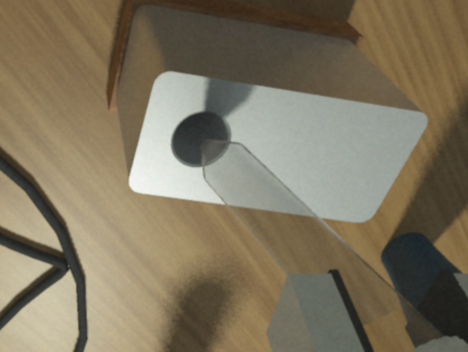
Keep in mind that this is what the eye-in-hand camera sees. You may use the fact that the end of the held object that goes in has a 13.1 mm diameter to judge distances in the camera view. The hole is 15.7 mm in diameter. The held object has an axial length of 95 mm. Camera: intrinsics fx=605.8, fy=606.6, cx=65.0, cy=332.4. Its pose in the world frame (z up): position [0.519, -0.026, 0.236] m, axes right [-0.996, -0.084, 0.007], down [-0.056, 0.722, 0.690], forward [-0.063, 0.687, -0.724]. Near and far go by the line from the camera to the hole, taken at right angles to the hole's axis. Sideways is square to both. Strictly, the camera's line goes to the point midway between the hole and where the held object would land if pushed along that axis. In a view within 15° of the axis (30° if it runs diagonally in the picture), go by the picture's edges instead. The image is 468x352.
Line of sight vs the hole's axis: 29°
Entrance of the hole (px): (200, 140)
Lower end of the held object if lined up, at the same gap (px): (203, 146)
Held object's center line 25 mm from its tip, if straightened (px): (224, 192)

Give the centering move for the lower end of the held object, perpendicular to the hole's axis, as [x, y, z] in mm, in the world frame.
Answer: [0.7, 0.6, 0.0]
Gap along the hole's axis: 4.1 mm
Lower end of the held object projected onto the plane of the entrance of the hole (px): (203, 138)
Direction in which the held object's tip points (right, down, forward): [-0.28, -0.67, 0.69]
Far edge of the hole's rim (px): (209, 162)

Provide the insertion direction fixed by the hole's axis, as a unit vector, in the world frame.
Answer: [0.00, 0.00, -1.00]

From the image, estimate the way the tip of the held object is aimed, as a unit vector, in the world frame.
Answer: [0.27, 0.01, -0.96]

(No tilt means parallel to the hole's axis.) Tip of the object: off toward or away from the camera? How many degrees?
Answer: Toward, 8°

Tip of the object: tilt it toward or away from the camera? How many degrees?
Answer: Away, 8°
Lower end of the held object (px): (206, 144)
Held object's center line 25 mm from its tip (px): (250, 191)
